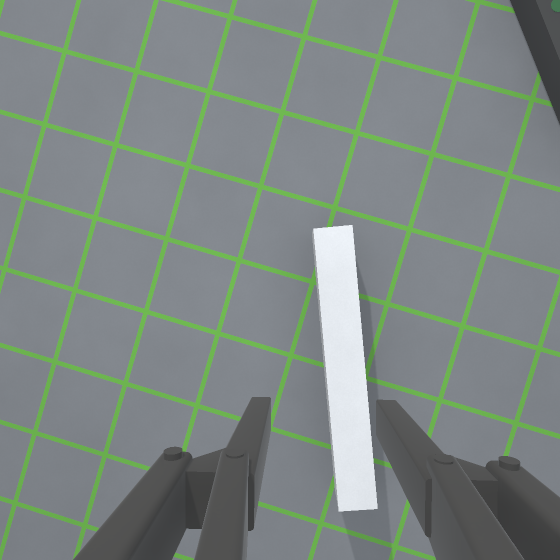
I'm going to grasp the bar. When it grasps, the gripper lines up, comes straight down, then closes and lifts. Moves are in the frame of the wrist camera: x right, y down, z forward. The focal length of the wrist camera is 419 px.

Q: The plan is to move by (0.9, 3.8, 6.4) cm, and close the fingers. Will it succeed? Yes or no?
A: No

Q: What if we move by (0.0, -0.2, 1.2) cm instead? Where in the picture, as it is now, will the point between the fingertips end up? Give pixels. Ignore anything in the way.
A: (320, 402)

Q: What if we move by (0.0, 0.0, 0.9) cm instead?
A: (320, 408)

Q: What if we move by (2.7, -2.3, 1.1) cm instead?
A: (388, 350)

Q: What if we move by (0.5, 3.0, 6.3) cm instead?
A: (320, 434)

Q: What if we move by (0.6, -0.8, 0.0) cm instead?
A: (338, 395)

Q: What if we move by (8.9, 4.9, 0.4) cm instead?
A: (555, 541)

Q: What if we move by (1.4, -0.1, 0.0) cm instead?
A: (359, 413)

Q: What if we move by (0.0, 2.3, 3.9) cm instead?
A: (314, 439)
